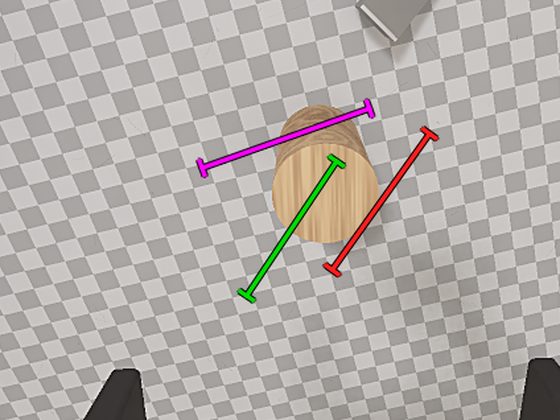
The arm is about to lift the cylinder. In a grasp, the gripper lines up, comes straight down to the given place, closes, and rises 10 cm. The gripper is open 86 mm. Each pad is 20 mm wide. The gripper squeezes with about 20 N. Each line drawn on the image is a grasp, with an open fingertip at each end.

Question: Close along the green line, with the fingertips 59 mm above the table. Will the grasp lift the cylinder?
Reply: No.
